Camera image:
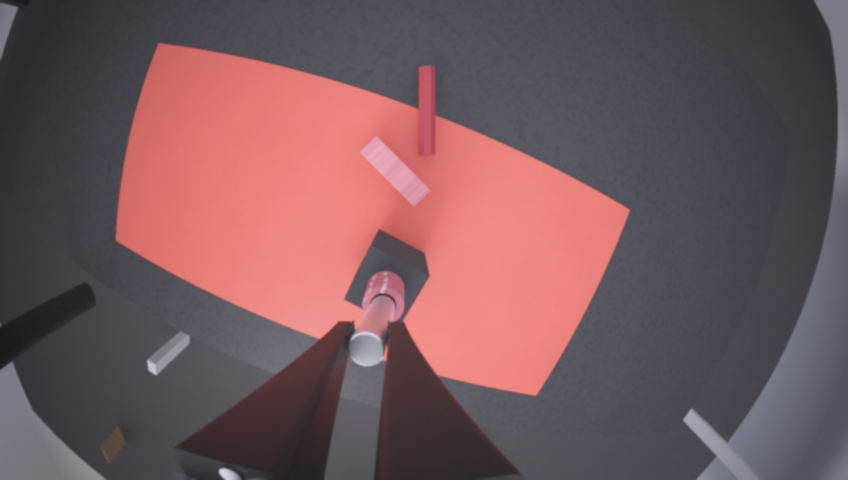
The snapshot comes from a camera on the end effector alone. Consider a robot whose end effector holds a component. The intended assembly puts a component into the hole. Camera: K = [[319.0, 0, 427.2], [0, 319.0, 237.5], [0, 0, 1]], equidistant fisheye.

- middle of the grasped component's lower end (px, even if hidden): (382, 307)
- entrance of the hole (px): (383, 305)
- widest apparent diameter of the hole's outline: 27 px
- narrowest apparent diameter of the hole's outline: 24 px
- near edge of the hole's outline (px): (385, 293)
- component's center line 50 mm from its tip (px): (372, 334)
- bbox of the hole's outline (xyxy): [369, 293, 396, 317]
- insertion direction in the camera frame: [-0.07, -0.22, 0.97]
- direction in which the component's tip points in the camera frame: [-0.04, -0.04, 1.00]
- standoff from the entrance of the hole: 2.6 mm
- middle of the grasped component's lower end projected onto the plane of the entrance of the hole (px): (383, 305)
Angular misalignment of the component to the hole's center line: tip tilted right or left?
right
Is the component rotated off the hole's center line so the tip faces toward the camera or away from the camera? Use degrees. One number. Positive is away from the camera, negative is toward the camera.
10
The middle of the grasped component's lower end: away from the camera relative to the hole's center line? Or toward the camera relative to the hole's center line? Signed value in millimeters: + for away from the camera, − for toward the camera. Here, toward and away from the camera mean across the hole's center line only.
0.1
